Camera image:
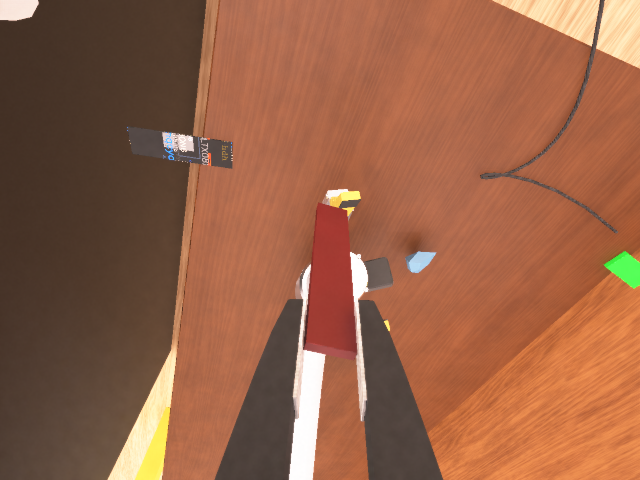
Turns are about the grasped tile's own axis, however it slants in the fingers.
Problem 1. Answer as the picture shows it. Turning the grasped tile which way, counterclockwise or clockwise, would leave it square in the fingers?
counterclockwise

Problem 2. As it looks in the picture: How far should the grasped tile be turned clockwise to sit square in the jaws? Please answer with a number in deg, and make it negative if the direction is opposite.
-16

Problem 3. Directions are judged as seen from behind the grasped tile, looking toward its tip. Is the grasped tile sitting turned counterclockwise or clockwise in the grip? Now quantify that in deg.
16° clockwise

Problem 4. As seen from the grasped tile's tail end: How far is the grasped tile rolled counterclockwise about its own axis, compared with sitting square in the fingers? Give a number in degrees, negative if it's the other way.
-16
